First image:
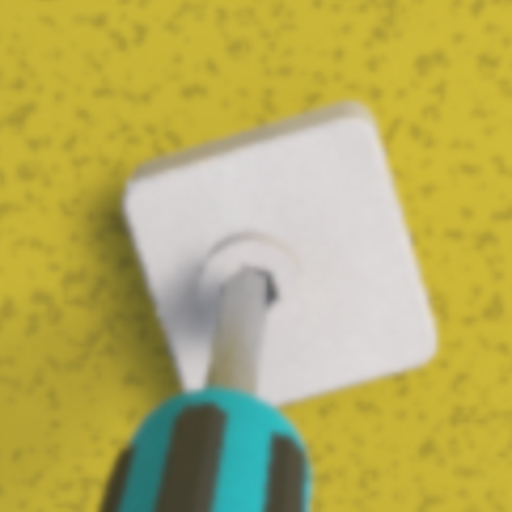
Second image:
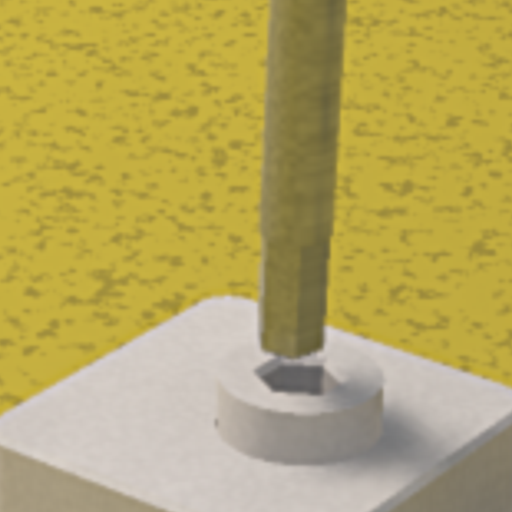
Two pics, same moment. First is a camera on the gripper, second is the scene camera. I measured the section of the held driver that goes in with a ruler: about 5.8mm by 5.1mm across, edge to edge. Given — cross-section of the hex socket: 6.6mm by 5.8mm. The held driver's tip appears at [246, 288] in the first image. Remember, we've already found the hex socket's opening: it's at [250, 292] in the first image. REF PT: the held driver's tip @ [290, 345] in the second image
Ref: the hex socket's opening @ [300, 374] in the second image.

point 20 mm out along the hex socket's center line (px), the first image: [246, 342]
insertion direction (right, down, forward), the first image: [0.07, -0.34, 0.94]
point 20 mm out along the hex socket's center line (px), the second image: [311, 143]
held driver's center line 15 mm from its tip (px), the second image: [299, 172]
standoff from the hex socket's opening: 3.2 mm
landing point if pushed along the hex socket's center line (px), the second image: [288, 381]
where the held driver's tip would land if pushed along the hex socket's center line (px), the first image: [247, 281]
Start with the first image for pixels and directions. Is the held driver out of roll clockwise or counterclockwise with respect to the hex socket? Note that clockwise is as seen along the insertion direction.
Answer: clockwise
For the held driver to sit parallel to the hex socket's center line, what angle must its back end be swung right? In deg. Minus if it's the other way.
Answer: 1
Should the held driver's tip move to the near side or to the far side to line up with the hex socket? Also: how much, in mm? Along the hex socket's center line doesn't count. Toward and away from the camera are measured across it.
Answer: 1.5 mm to the far side
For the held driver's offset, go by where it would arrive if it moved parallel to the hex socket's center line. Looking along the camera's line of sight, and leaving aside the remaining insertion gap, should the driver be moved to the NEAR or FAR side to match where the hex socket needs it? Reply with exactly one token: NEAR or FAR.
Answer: FAR
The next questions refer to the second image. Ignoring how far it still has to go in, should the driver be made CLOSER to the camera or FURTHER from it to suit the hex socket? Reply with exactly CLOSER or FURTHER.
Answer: FURTHER
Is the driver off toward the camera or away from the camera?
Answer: toward the camera
